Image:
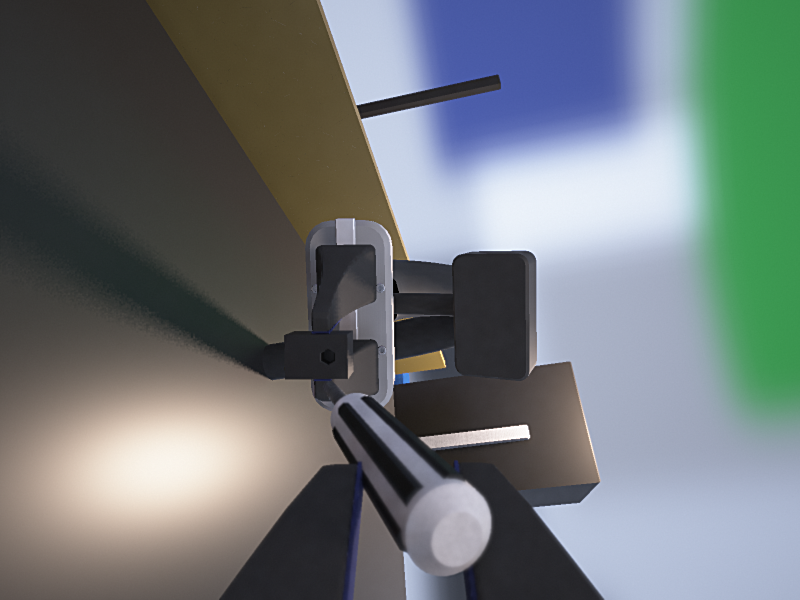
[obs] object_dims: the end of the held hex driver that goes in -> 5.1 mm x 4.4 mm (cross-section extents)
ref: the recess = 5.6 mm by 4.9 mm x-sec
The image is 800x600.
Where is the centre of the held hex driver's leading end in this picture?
(329,386)

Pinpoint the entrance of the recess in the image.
(327,357)

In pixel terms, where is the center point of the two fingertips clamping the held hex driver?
(408,473)

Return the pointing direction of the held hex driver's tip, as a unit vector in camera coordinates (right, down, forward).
[-0.30, -0.02, 0.95]

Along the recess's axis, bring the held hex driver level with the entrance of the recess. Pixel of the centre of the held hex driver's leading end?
(329,386)

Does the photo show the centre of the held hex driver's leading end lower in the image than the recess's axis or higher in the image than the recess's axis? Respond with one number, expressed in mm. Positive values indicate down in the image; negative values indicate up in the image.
11

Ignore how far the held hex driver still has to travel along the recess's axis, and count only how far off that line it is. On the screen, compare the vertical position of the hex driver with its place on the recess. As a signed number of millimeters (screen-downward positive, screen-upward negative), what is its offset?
+11 mm

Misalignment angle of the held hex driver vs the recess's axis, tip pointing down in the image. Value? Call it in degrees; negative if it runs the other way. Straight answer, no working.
0

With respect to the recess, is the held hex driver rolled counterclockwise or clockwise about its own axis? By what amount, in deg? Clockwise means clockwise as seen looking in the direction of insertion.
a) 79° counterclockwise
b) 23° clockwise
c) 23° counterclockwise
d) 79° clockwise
b

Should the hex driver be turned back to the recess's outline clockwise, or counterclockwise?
counterclockwise

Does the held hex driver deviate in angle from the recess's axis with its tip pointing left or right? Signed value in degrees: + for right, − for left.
-19

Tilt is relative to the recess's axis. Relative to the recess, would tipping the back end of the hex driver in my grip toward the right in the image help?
No

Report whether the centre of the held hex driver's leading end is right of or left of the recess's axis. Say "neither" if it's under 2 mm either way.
neither
